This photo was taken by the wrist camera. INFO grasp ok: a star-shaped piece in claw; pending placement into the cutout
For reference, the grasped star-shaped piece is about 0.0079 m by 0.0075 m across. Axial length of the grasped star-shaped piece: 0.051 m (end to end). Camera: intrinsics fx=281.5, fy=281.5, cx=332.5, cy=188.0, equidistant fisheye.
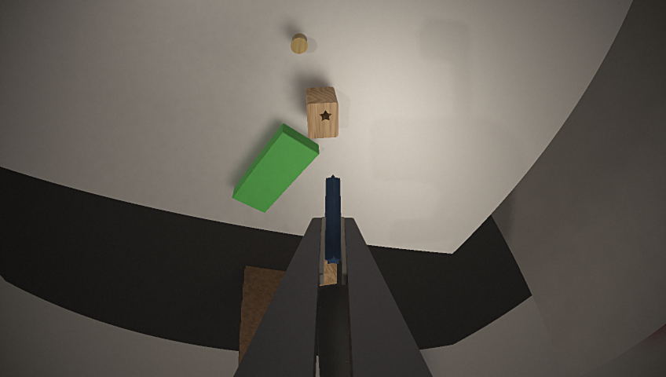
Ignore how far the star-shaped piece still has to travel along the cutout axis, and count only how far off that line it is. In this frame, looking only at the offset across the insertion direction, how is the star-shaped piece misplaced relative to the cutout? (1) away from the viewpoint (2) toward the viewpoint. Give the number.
2

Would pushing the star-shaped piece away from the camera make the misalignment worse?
No

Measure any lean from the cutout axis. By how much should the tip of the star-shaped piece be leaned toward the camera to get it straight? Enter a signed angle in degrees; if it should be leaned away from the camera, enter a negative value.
-3.4°

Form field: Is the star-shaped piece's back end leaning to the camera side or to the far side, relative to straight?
The back end leans 3.4° to the far side.

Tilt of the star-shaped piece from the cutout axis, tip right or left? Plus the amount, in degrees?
right, 6.0°

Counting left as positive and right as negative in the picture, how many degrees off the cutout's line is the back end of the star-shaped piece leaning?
6.0°

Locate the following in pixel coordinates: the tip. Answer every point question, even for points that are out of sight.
(332, 179)

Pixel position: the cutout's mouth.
(325, 116)

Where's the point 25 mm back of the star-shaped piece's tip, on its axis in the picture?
(332, 215)

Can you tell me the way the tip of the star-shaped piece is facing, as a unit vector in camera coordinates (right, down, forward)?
[0.00, -0.74, 0.68]

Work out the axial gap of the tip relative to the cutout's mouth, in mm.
75.1 mm

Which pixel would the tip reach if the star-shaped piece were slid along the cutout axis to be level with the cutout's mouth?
(323, 114)

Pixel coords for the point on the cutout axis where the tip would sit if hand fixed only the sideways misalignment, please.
(335, 180)
